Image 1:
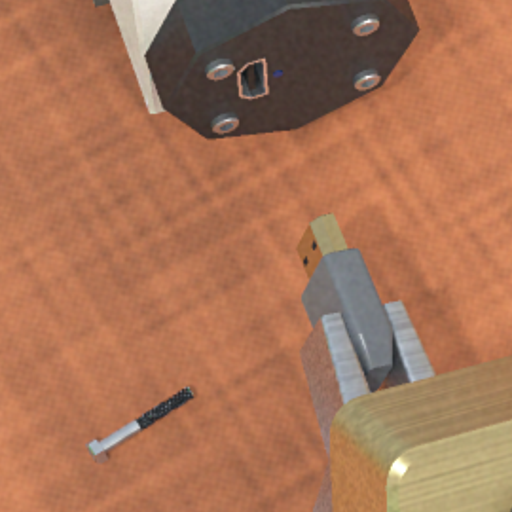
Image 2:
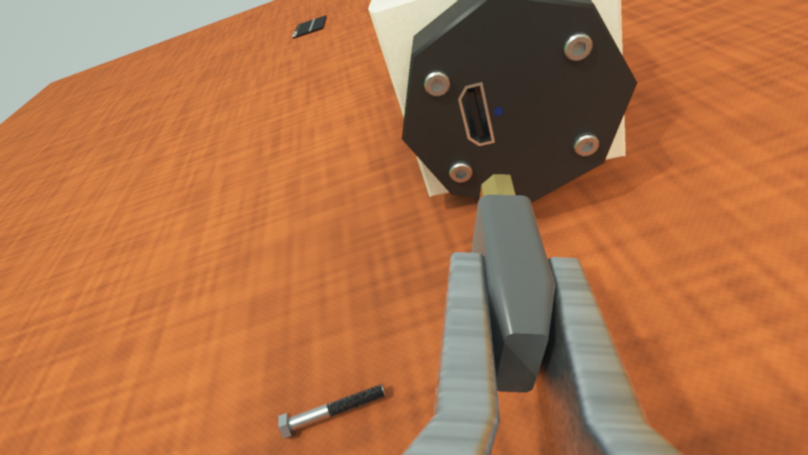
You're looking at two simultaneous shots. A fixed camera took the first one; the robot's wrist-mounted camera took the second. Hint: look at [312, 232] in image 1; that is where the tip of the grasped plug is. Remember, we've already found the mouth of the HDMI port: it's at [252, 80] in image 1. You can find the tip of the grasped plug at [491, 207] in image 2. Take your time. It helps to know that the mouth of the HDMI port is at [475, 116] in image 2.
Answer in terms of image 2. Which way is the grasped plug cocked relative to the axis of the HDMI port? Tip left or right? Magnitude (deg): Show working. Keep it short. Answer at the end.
Tip at [491, 207]
30 mm back along its center line: [516, 345]
If it were straight, that would be at [509, 347]
The difference has a component of 7.6 px right
At about 7.96 px/mm, that's 7.6 / 7.96 = 1.0 mm
Its back end leans asin(1.0 / 30) = 2° that way, so its tip points left
Answer: Left, 2°
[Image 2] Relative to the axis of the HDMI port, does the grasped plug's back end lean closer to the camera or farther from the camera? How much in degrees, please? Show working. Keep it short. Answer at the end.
Tip at [491, 207]
30 mm back along its center line: [516, 345]
If it were straight, that would be at [509, 347]
The difference has a component of 1.6 px closer to the camera
At about 4.9 px/mm, that's 1.6 / 4.9 = 0.3 mm
Its back end leans asin(0.3 / 30) = 1° that way, so its tip points farther from the camera
Answer: Closer, 1°
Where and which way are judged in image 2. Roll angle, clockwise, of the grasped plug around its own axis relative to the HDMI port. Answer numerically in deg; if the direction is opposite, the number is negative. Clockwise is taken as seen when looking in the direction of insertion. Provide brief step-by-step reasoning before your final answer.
Across its tip, its midline runs from [478, 207] to [503, 208]
Matched to the HDMI port, that would run from [478, 210] to [503, 204]
So it's rolled about 18° clockwise
Answer: 18
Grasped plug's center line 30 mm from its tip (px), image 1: [368, 367]
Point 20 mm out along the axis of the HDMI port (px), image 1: [284, 167]
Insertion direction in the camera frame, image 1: [-0.34, -0.86, 0.37]
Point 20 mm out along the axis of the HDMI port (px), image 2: [481, 162]
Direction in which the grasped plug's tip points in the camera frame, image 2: [0.03, -0.62, 0.79]
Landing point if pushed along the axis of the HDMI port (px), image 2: [479, 116]
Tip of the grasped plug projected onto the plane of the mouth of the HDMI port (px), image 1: [256, 79]
